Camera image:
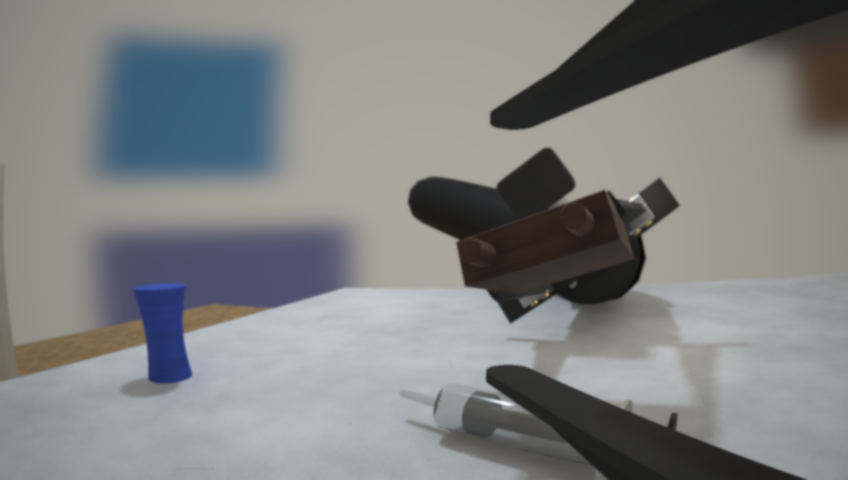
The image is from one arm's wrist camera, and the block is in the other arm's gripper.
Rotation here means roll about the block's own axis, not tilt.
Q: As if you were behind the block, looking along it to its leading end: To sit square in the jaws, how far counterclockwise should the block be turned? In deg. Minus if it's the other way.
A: -18
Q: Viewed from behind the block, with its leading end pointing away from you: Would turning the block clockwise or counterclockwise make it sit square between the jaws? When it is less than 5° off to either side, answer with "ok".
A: clockwise
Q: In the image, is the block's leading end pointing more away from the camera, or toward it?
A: toward
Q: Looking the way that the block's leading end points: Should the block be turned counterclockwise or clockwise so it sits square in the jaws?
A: clockwise
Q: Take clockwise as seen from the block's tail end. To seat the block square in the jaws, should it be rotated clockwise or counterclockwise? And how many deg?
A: 18° clockwise
